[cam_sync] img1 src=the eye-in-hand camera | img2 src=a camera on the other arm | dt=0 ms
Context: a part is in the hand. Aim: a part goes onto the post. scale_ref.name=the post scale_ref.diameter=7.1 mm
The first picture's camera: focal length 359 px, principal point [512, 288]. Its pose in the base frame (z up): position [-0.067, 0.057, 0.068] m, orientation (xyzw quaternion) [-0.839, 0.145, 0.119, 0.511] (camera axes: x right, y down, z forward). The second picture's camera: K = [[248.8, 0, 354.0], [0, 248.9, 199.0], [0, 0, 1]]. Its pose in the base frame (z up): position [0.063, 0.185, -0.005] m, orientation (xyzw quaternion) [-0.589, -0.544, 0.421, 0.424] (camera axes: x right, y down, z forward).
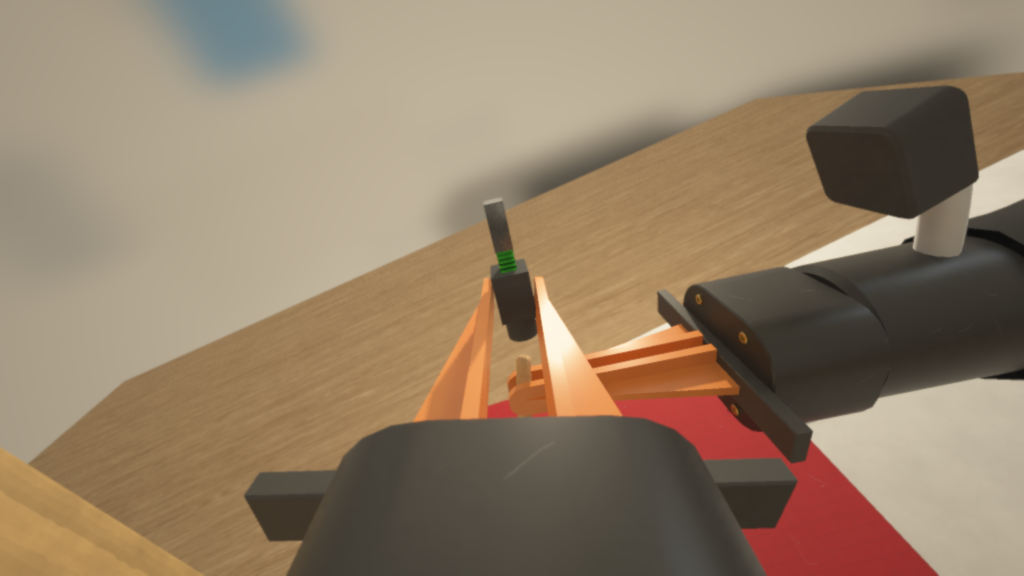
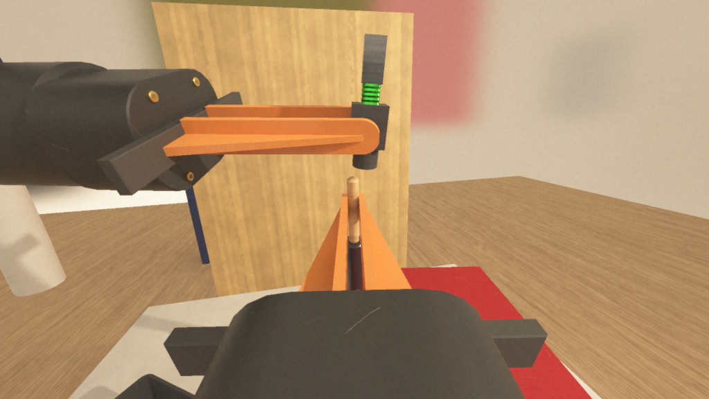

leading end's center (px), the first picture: [523, 334]
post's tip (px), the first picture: [523, 357]
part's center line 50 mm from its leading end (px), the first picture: [499, 231]
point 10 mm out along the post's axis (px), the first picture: [523, 339]
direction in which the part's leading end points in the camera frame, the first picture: [0.21, 0.90, 0.37]
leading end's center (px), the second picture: [364, 166]
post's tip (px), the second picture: [352, 178]
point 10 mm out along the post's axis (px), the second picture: [352, 163]
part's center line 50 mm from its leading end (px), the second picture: [372, 66]
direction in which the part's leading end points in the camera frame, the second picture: [-0.06, 0.90, 0.43]
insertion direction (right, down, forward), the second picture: [0.01, 0.81, 0.58]
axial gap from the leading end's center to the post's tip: 8.4 mm
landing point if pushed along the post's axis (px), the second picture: [364, 178]
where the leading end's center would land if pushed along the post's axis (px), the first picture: [523, 348]

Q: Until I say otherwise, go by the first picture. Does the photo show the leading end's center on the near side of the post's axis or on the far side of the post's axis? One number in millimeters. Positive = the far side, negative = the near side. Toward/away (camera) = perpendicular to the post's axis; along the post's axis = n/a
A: +6.9

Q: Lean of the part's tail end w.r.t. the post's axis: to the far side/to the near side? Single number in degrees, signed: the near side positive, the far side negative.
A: -4

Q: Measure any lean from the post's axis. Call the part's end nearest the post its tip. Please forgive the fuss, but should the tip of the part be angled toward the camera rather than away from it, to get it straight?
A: No

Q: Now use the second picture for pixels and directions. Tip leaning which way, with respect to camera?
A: Toward the camera.

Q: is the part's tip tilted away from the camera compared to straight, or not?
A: no

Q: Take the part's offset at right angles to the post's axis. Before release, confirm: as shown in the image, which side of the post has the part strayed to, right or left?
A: Right
